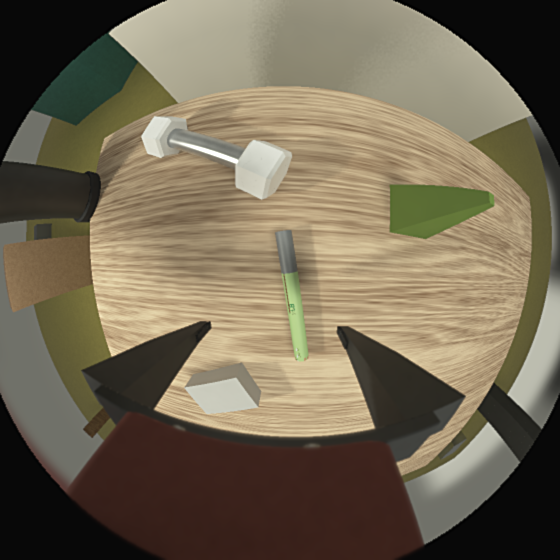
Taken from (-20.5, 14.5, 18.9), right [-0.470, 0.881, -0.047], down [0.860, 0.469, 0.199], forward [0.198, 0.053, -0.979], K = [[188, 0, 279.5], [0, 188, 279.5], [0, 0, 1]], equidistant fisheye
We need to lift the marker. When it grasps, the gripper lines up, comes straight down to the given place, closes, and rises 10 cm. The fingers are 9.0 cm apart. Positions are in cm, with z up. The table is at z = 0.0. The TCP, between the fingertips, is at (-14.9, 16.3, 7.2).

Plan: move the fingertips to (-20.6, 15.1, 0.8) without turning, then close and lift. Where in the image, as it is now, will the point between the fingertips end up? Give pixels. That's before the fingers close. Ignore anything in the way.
(295, 244)

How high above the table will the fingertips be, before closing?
0.8 cm

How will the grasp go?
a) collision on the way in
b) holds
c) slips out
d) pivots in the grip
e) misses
b
